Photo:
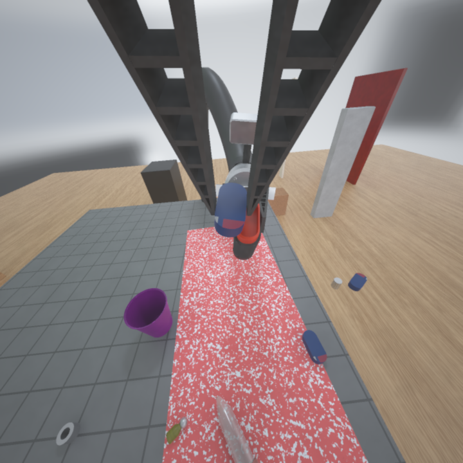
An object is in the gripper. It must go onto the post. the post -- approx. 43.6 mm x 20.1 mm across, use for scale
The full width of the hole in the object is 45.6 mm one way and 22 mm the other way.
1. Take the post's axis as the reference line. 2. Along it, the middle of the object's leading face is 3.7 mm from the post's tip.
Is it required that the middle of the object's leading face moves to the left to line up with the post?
No
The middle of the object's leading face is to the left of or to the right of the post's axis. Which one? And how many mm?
17.3 mm left
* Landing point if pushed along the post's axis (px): [230, 215]
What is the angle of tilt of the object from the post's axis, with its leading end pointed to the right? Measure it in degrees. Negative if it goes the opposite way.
-5
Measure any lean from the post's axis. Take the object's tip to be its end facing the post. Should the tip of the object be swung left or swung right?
It should be swung right.
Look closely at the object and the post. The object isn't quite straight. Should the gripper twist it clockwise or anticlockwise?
anticlockwise
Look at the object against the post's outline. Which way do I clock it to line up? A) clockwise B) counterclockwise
B
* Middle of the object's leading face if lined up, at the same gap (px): [249, 215]
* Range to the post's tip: 14.9 cm
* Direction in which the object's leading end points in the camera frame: [-0.09, 0.50, 0.86]
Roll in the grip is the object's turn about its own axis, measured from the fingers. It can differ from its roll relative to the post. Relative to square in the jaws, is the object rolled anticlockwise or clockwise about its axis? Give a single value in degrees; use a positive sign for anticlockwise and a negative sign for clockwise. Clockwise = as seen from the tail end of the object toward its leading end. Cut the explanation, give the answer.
-5
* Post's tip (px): [248, 217]
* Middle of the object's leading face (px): [230, 213]
